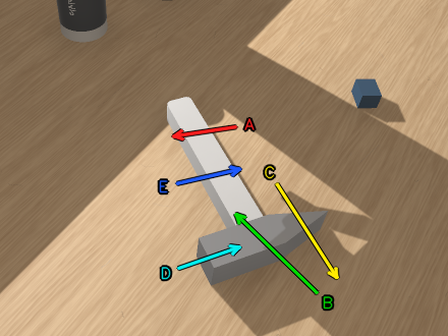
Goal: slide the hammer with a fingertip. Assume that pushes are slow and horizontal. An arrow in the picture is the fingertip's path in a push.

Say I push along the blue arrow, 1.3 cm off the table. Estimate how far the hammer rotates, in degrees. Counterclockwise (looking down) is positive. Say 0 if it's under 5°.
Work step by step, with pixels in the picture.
The push goes from (177, 183) to (239, 169).
In the picture, it goes mostly right.
The center of mass is at (250, 236).
The push's line passes above the center of mass.
Pushing right, above the center of mass, turns it clockwise.
Answer: -28
